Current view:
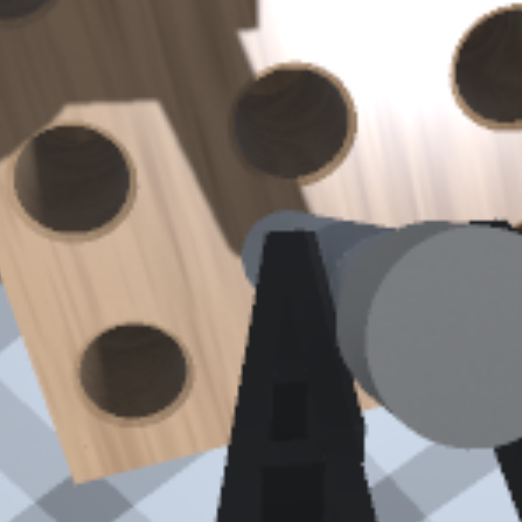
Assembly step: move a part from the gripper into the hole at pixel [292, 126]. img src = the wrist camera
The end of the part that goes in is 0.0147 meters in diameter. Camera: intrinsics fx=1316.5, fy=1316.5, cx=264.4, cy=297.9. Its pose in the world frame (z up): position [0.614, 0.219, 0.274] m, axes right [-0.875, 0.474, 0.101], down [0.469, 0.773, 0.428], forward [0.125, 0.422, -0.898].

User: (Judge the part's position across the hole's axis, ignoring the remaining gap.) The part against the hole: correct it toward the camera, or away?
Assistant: toward the camera
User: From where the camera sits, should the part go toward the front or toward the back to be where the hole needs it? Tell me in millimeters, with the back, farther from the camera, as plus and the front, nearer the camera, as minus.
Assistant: -17.6 mm
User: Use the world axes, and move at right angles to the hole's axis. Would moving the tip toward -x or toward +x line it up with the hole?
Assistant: -x
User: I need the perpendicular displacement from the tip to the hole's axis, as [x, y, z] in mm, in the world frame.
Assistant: [-10.6, -15.9, 0.0]
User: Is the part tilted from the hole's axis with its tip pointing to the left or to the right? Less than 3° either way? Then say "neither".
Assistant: left
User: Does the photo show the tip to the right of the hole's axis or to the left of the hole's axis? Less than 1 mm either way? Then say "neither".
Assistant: left
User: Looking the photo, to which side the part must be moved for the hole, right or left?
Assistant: Right
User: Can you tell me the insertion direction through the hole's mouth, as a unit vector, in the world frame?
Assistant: [0.00, 0.00, -1.00]
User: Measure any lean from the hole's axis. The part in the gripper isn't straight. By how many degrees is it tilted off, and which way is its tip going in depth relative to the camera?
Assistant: 19°, tip away from the camera
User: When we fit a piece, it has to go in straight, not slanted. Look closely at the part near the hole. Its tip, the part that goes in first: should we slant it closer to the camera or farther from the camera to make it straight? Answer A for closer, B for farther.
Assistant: A
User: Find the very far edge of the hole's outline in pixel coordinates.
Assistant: [309, 177]
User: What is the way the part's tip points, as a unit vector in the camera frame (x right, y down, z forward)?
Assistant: [-0.12, -0.09, 0.99]
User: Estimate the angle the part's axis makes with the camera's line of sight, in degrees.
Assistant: 9°
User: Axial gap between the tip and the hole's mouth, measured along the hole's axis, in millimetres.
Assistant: 8.0 mm
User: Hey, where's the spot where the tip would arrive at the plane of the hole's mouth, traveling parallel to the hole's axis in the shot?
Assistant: [281, 237]
